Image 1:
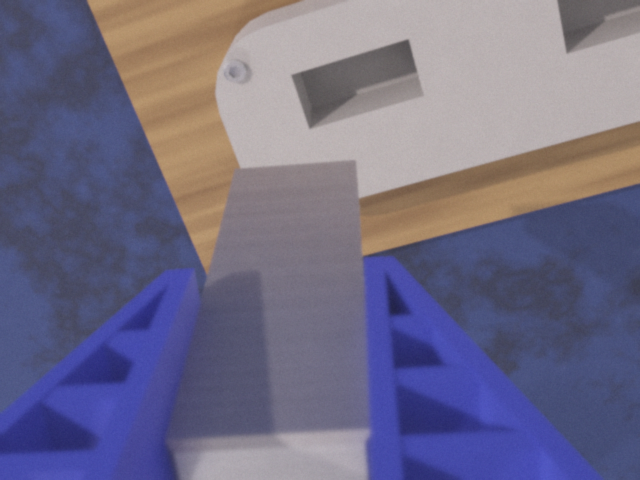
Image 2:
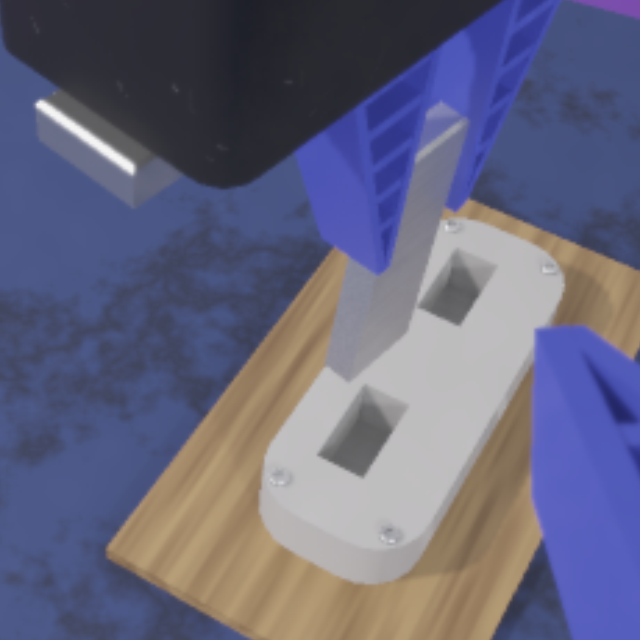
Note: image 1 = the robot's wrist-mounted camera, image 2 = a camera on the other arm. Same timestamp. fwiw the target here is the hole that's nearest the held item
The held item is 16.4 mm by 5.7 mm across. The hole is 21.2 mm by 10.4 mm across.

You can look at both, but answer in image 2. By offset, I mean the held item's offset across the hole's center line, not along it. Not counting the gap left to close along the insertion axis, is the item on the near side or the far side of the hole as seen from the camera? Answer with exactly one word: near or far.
near

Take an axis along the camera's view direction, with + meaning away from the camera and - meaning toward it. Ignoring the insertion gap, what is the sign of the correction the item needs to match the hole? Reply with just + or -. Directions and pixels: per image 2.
+

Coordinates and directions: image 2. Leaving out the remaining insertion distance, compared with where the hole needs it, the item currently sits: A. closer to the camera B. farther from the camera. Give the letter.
A

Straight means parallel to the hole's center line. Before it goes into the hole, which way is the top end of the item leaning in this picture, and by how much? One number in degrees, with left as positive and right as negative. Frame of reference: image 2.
-2°

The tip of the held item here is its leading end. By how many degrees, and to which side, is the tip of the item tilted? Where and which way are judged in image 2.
2° to the left

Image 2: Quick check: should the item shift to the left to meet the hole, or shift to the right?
It should shift to the right.

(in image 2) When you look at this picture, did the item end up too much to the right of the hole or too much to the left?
left

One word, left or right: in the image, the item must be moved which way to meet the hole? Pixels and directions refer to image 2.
right

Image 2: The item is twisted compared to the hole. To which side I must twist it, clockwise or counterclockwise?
Counterclockwise

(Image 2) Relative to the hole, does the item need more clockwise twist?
No.

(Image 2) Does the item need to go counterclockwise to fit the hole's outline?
Yes
